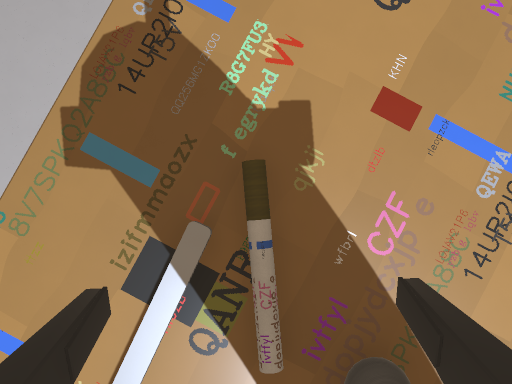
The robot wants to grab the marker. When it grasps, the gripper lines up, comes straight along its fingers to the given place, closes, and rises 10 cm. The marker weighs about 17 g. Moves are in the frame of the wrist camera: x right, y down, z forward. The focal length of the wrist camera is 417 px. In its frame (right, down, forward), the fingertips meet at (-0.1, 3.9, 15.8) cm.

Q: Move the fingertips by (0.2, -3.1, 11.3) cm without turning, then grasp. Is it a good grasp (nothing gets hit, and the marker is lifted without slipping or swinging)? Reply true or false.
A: false

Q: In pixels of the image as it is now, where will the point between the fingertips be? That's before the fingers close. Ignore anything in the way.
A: (257, 204)

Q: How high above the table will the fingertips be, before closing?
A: 2.0 cm

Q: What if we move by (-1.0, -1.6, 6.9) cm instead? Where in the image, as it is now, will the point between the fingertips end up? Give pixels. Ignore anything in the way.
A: (236, 233)

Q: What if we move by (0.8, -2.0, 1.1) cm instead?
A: (273, 238)

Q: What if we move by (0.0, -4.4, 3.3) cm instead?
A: (254, 180)

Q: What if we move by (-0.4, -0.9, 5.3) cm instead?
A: (246, 250)

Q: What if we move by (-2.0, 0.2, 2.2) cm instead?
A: (208, 287)

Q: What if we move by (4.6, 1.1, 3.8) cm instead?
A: (352, 299)

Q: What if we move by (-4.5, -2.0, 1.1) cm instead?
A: (143, 239)

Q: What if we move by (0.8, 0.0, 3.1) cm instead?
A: (270, 278)
